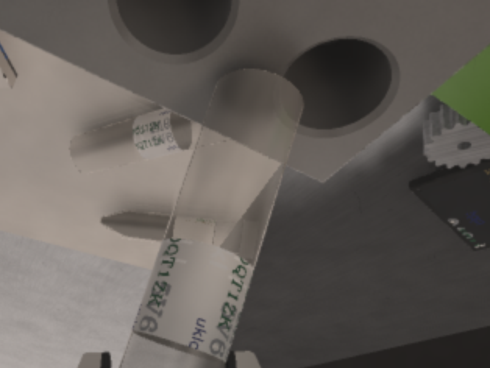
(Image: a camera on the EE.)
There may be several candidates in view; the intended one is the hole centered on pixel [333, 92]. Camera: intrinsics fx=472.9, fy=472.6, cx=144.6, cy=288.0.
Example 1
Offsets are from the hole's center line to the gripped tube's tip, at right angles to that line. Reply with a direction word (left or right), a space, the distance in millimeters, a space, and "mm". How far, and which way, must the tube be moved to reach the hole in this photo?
right 18.1 mm

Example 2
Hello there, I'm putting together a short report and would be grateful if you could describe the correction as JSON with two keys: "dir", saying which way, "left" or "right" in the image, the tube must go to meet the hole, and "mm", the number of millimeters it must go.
{"dir": "right", "mm": 18.1}

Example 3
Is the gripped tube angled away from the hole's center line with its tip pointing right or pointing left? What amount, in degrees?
right, 15°

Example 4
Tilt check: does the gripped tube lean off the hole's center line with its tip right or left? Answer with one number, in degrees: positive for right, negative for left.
15

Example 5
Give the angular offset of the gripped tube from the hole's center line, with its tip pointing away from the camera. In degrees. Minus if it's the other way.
-15

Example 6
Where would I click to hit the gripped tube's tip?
(259, 96)

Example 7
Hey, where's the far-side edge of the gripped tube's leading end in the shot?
(264, 120)

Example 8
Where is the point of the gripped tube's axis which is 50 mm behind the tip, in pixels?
(200, 278)

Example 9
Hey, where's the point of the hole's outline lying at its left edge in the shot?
(279, 99)

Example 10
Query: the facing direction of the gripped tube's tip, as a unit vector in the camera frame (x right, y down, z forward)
[0.32, -0.93, 0.16]

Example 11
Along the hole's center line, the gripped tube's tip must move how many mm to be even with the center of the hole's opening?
3.9 mm

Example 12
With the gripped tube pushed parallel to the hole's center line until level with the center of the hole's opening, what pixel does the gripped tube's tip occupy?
(259, 86)
